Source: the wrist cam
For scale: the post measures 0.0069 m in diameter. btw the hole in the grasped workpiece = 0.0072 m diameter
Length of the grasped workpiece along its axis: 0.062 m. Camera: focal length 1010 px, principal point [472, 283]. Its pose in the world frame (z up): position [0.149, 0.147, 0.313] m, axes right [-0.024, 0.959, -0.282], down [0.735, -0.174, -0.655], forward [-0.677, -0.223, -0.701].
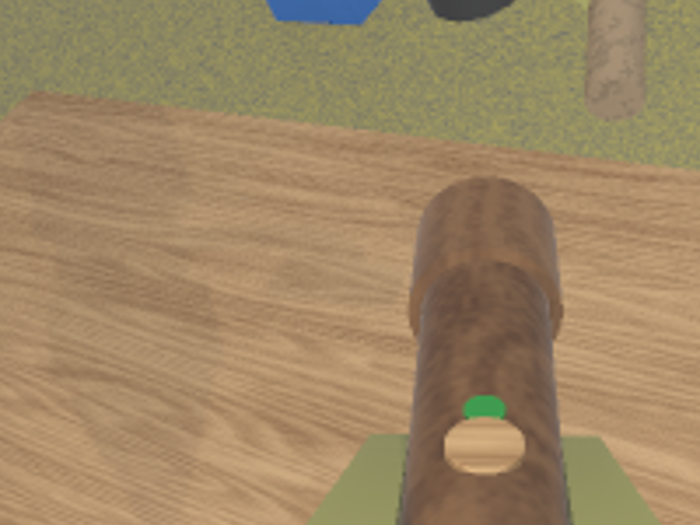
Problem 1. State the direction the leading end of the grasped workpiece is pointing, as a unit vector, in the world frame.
[-0.97, -0.08, -0.23]

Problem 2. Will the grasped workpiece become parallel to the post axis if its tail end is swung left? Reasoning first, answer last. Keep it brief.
Leading end at [485, 237]
30 mm back along its center line: [485, 387]
If it were straight, that would be at [461, 455]
The difference has a component of 22.8 px right
At about 9.43 px/mm, that's 22.8 / 9.43 = 2.4 mm
Its tail end leans asin(2.4 / 30) = 5° that way, so its leading end points left
Answer: yes

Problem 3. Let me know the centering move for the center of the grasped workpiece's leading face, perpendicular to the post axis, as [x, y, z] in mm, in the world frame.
[3.8, 18.6, 13.7]

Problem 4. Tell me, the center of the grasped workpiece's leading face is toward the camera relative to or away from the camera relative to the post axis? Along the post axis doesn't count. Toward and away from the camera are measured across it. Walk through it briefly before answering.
Leading end at [485, 237], post at [614, 100]
Gap along the axis ≈ 6.9 mm
Pushed straight on, it lands at [490, 195]
Its miss has a component of 102.4 px away from the camera
Scale that way ≈ 5.49 px/mm
Offset = 102.4 / 5.49 = 18.7 mm
Answer: away

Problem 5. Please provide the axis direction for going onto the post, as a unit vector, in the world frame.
[-0.99, 0.11, 0.12]

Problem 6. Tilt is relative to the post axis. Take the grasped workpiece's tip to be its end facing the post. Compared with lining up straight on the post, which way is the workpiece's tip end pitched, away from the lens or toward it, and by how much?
Away from the lens, 23°

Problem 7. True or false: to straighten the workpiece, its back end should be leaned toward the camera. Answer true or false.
false

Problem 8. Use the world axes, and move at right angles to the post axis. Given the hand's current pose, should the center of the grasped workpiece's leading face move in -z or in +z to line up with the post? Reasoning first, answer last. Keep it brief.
Move right ≈ 14.2 mm, along [0.07, 0.96, -0.28]
Move away from the camera ≈ -18.7 mm, along [-0.15, -0.27, -0.95]
z: 14.2 × -0.28 + -18.7 × -0.95 = 13.8 mm
Answer: +z

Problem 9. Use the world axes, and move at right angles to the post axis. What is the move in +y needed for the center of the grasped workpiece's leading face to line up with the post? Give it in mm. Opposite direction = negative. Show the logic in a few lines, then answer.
Move right ≈ 14.2 mm, along [0.07, 0.96, -0.28]
Move away from the camera ≈ -18.7 mm, along [-0.15, -0.27, -0.95]
y: 14.2 × 0.96 + -18.7 × -0.27 = 18.7 mm
Answer: 18.7

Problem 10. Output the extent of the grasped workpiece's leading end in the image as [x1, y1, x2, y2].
[417, 176, 554, 294]

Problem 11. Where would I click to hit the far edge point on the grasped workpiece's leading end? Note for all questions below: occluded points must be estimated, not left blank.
[485, 294]

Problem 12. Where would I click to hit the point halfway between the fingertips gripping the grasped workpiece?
[484, 455]

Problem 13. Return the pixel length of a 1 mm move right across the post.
8.8

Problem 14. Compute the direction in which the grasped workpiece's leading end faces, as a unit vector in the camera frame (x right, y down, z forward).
[0.01, -0.55, 0.84]

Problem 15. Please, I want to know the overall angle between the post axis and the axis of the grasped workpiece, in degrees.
23 deg
